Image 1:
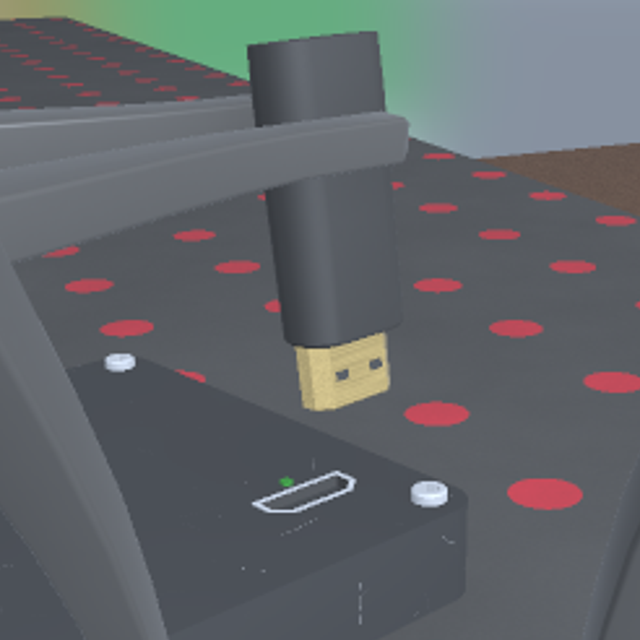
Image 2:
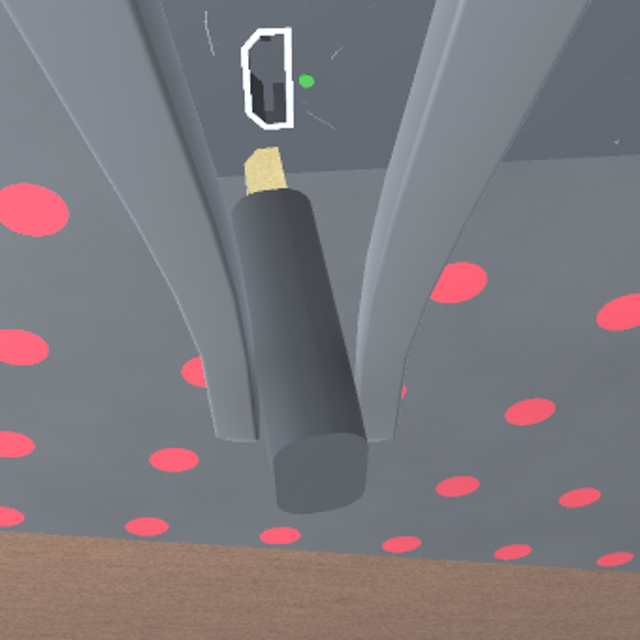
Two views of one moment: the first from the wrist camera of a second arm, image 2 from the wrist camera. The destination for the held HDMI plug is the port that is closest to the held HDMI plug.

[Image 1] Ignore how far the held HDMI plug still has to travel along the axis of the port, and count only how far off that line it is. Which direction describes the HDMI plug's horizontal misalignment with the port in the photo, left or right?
Right
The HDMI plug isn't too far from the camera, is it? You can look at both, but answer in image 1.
Yes, it is.
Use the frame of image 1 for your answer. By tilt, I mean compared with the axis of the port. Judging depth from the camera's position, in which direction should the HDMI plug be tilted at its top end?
Toward the camera's position
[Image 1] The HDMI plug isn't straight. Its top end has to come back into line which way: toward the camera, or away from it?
toward
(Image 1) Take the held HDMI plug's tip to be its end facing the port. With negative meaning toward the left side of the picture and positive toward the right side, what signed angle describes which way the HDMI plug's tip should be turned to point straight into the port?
-4°
